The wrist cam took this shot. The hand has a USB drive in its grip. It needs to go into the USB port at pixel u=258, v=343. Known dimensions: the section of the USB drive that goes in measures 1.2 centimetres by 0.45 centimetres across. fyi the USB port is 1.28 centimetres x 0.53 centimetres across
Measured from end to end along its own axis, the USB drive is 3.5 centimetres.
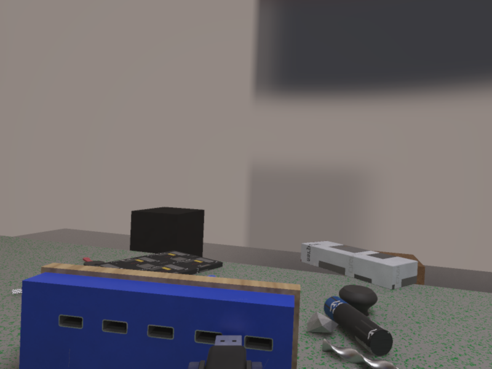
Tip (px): (229, 340)
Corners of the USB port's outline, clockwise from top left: (245, 336), (272, 339), (271, 350), (244, 347)
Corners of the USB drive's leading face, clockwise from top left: (216, 335), (241, 335), (241, 344), (216, 344)
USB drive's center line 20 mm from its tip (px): (226, 362)
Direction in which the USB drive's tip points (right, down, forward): [0.00, 0.00, 1.00]
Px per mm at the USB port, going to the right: 2.2
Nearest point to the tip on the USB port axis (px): (257, 346)
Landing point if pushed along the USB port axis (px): (230, 337)
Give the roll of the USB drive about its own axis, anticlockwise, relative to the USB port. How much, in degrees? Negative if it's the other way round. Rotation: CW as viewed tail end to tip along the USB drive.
3
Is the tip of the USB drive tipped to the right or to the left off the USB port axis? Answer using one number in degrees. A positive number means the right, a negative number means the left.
-8
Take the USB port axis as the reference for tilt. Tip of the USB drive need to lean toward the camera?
Yes
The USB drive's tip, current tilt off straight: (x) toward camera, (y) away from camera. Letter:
y
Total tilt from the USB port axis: 9°
